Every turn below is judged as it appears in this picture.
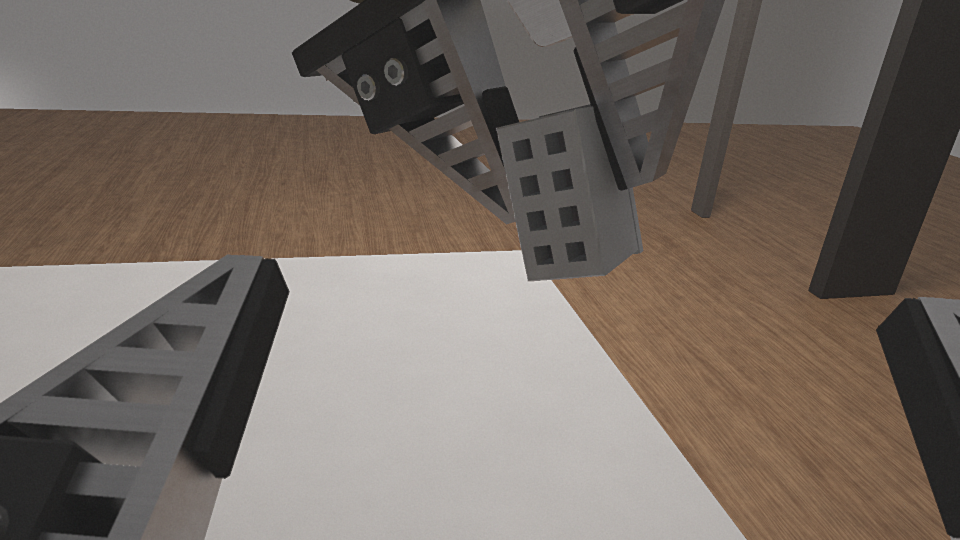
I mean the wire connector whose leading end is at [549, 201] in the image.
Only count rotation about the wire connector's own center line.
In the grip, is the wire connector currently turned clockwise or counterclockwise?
clockwise
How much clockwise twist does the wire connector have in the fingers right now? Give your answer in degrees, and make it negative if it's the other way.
8
